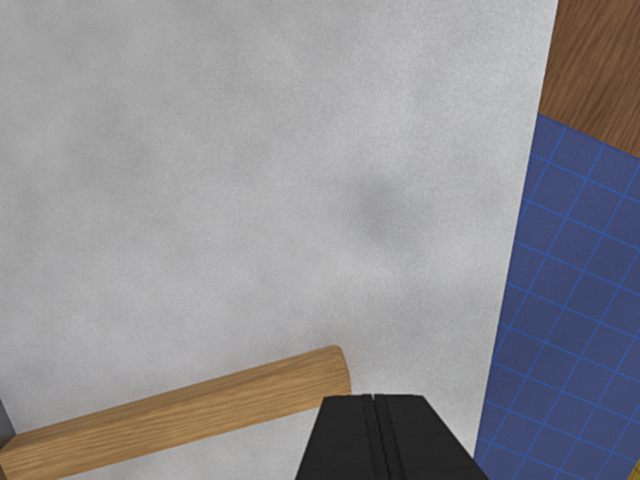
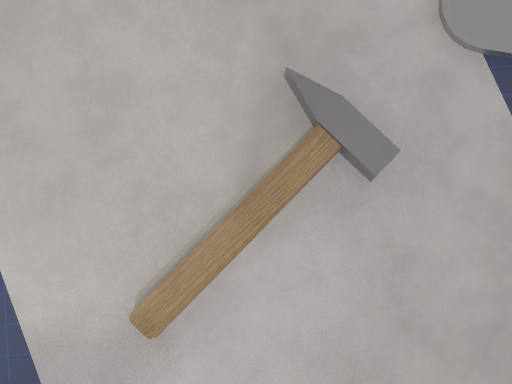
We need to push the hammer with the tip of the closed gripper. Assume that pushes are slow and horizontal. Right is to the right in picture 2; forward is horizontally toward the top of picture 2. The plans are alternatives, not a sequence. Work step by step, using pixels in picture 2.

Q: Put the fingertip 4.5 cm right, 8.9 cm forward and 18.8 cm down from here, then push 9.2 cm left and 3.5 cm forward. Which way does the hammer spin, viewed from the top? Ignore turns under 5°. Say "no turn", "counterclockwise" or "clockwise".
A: Center of mass: (332, 139)
Path: (252, 297) to (133, 252)
Looking along the push, its line passes 13.8 cm left of the center of mass.
Pushing on the left turns it clockwise.
Answer: clockwise

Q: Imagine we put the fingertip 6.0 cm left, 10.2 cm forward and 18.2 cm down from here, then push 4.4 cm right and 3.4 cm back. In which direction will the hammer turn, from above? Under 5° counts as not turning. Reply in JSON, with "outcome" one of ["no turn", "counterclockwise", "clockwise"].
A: Center of mass: (332, 139)
Path: (115, 280) to (172, 325)
Looking along the push, its line passes 19.0 cm right of the center of mass.
Pushing on the right turns it counterclockwise.
Answer: {"outcome": "counterclockwise"}
